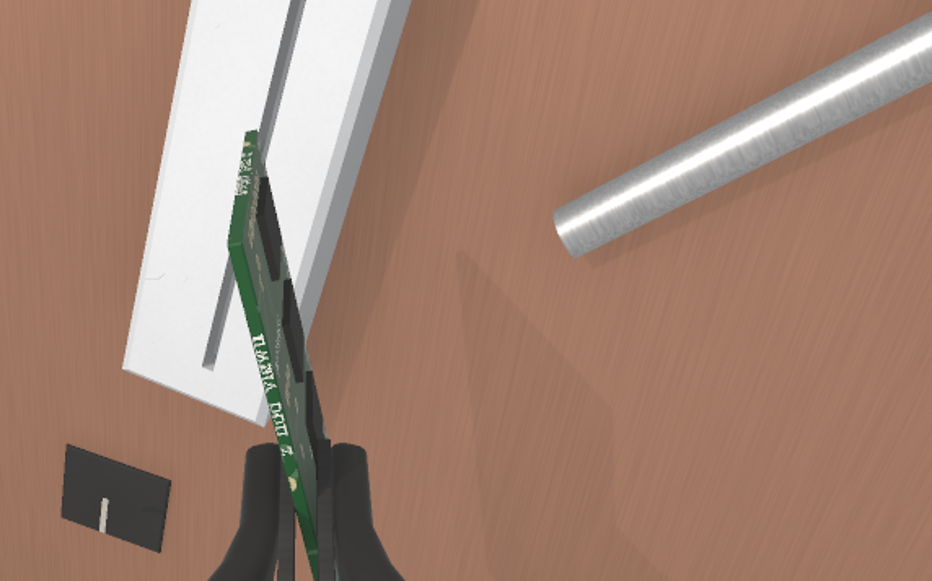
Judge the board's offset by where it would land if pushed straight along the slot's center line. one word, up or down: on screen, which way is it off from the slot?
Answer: down

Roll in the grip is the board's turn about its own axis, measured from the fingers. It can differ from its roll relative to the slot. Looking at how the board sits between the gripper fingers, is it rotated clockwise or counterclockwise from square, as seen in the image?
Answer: Counterclockwise

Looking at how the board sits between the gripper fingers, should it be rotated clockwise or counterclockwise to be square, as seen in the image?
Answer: Clockwise

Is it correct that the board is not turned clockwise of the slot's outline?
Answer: Yes

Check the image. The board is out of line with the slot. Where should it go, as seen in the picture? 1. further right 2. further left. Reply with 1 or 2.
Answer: 2

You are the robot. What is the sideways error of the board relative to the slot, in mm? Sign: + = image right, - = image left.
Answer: +18.1 mm

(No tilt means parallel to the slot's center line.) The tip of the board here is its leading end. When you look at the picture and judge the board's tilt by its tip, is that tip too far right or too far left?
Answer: The tip is too far left.

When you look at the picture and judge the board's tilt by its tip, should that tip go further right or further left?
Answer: The tip should go further right.
